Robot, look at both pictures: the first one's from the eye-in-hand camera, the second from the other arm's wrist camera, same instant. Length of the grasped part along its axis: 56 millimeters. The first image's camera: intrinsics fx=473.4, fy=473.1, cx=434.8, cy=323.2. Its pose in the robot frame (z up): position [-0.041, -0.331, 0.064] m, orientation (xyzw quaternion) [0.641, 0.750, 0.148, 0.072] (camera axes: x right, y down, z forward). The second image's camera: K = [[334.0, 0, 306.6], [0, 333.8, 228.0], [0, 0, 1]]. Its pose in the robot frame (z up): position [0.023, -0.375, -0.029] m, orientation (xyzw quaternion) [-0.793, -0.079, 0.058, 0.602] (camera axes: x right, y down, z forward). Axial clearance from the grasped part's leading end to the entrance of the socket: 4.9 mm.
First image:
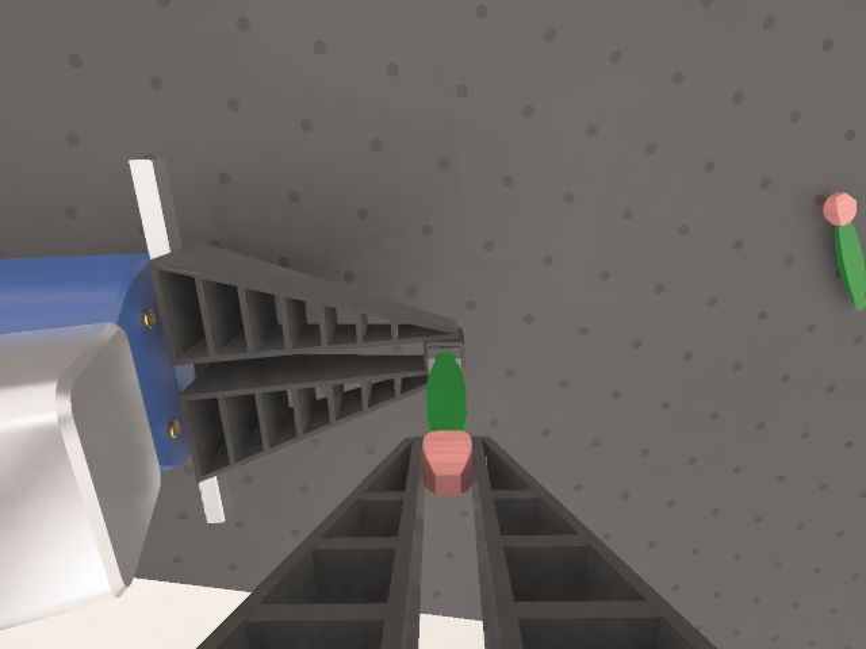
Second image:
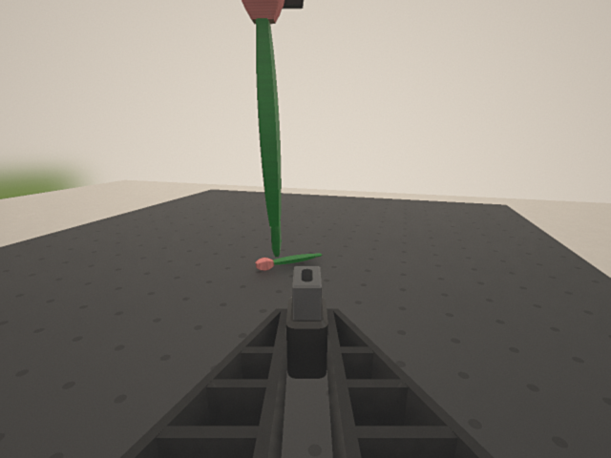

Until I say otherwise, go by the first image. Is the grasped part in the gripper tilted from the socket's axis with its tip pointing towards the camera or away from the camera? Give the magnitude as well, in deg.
away, 1°

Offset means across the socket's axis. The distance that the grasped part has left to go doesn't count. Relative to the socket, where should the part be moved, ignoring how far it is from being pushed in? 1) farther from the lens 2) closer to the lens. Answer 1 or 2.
1

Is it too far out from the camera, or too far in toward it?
Too far in toward the camera, 6 mm.
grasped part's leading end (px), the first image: (445, 354)
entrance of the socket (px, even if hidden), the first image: (444, 368)
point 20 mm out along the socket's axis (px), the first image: (445, 402)
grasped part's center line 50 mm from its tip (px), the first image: (447, 461)
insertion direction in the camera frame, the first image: [0.01, -0.32, 0.95]
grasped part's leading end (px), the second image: (277, 254)
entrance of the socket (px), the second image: (307, 275)
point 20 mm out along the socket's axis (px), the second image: (307, 185)
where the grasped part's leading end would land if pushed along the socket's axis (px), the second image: (277, 274)
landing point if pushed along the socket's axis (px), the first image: (445, 347)

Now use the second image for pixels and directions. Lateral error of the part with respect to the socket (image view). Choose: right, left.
Left

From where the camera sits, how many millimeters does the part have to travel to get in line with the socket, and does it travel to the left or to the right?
6 mm, to the right
